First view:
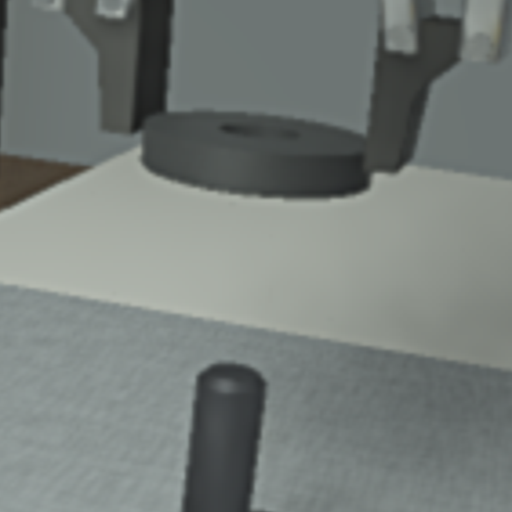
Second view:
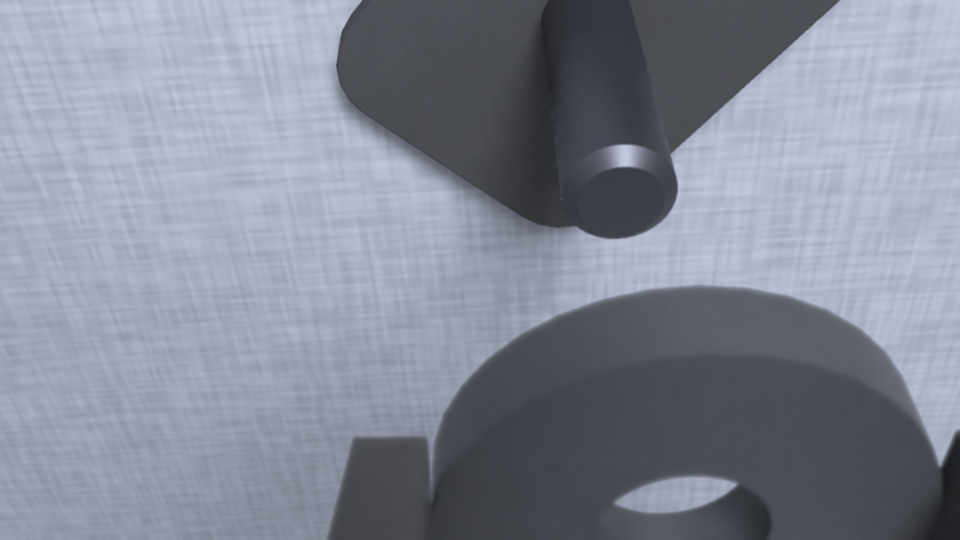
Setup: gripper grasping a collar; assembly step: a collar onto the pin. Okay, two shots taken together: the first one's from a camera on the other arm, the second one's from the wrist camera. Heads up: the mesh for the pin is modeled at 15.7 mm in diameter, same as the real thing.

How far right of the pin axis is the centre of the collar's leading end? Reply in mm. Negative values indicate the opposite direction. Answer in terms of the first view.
+0.2
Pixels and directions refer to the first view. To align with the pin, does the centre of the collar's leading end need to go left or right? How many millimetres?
0.2 mm left
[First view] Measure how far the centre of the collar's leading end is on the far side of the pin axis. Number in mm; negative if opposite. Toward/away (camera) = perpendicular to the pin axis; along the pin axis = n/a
+0.1
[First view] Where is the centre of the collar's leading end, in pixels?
[256, 172]
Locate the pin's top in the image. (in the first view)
[232, 371]
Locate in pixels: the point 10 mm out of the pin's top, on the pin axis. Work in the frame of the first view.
[238, 328]
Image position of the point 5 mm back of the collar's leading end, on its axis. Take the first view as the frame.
[258, 149]
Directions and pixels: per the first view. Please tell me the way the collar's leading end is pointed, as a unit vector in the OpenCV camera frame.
[-0.06, 0.97, 0.25]
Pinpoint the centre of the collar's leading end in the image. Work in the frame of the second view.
[669, 461]
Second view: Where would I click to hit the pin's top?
[621, 202]
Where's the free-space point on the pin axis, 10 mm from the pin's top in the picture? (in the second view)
[630, 249]
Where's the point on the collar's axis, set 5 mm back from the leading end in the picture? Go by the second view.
[676, 501]
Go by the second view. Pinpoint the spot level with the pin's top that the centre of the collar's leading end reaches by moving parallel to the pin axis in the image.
[619, 203]
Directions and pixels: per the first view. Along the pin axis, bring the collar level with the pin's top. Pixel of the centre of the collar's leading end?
[234, 371]
